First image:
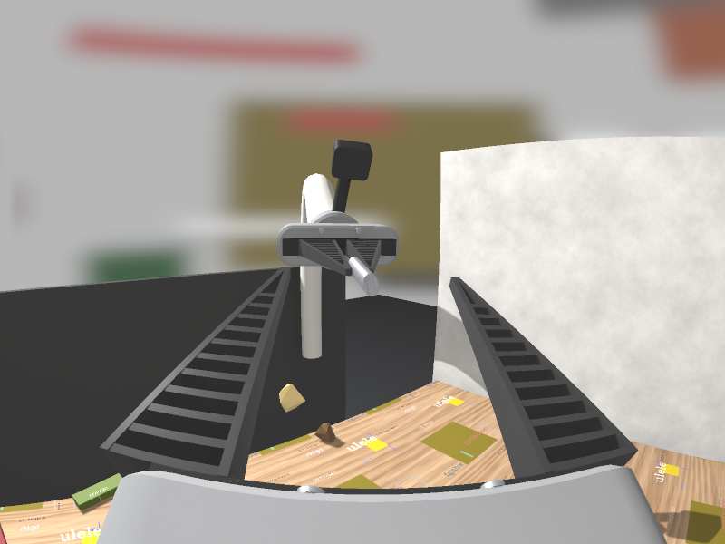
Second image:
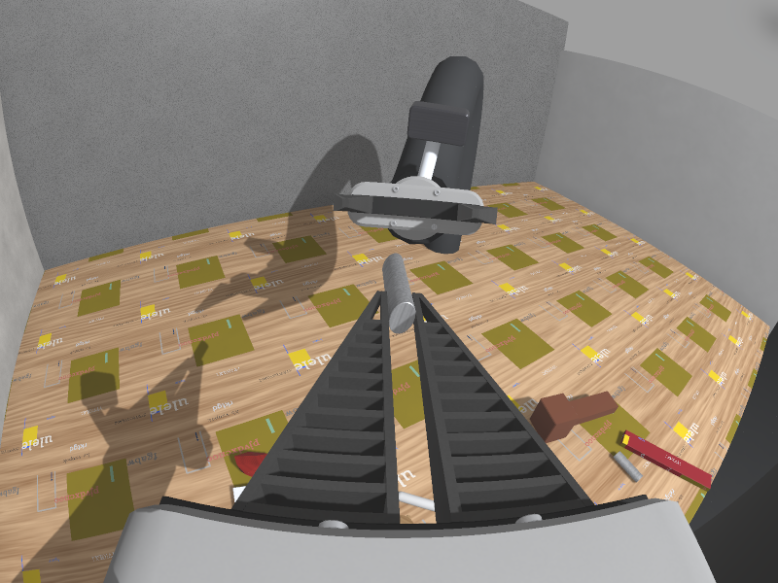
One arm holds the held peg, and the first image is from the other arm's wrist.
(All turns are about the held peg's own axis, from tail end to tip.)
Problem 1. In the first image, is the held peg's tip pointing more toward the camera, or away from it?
toward

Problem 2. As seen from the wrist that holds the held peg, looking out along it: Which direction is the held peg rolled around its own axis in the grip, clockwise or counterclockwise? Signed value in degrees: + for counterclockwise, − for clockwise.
-14
